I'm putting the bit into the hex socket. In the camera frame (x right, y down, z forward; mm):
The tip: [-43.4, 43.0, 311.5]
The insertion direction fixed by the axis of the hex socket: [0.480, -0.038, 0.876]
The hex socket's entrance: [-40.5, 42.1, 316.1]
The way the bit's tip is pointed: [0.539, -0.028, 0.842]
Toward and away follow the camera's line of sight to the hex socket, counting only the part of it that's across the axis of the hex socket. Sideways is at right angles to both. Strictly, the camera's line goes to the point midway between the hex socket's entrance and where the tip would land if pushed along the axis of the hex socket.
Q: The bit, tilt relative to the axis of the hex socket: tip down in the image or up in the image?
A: Down
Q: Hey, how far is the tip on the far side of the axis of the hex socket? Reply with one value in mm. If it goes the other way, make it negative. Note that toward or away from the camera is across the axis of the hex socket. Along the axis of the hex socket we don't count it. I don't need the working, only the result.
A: 0
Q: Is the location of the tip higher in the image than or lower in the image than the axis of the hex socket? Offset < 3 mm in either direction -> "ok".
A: ok
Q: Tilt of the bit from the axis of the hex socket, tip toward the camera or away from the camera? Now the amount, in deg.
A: Toward, 3.6°
